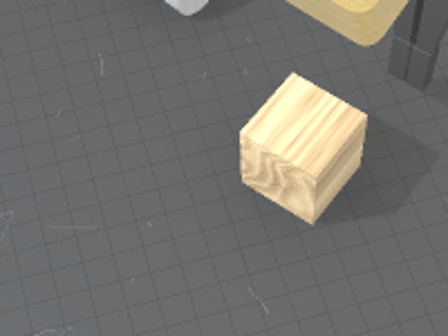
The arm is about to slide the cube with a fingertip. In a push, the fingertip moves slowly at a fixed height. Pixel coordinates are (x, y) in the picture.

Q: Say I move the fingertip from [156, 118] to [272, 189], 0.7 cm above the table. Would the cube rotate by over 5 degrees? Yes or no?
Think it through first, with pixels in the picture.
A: In the picture, it goes mostly right.
The center of mass is at [302, 149]. Projected to the push's height, it's at [301, 163].
The push's line passes below the center of mass.
Pushing right, below the center of mass, turns it counterclockwise.
Answer: Yes
